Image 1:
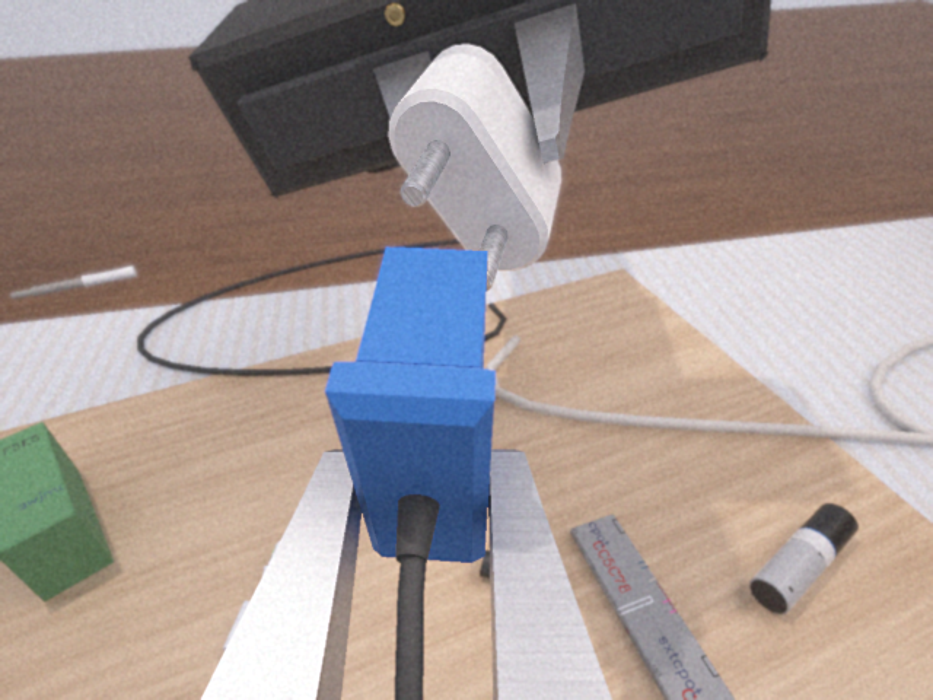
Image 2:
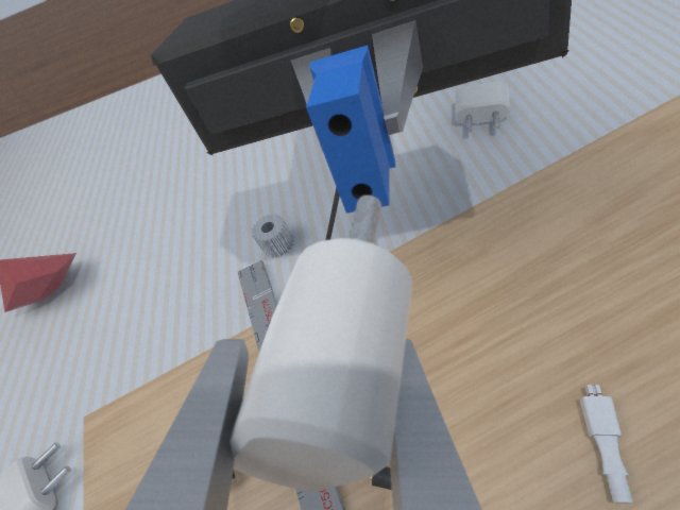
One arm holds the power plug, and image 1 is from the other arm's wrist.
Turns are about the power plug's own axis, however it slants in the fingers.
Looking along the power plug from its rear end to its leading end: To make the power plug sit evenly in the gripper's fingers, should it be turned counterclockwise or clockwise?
counterclockwise

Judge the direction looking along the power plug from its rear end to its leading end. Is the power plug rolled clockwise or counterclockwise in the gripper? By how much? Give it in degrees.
19° clockwise
